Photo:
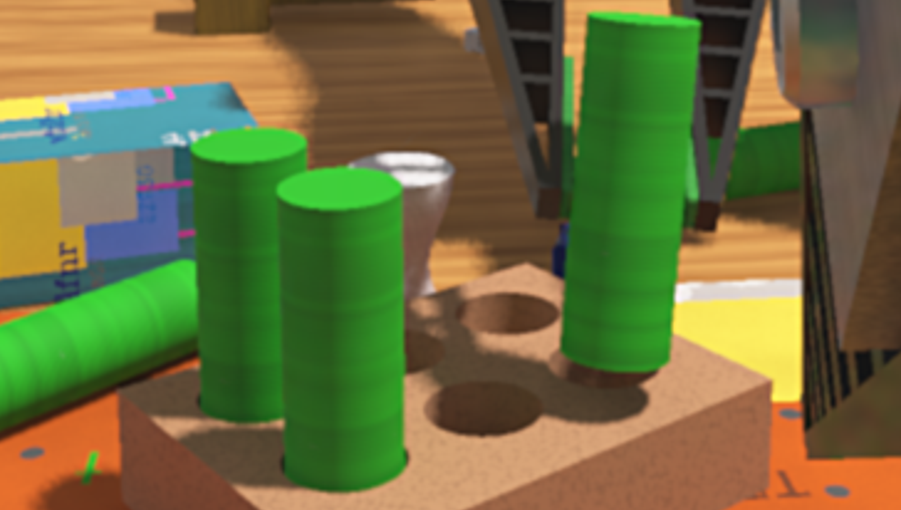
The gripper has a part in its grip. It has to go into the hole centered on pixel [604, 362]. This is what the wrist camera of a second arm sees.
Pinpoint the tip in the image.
(614, 353)

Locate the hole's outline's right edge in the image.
(661, 364)

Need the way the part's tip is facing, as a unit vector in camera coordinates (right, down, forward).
[-0.08, 0.99, 0.07]

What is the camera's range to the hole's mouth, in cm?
27.0 cm

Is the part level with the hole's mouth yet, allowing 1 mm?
No

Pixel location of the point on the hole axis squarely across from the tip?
(605, 318)

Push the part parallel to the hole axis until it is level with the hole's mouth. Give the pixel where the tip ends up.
(613, 399)

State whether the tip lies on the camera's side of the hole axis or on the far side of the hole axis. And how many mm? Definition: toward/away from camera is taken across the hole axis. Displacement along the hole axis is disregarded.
13 mm to the camera's side

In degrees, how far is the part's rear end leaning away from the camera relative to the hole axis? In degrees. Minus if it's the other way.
8
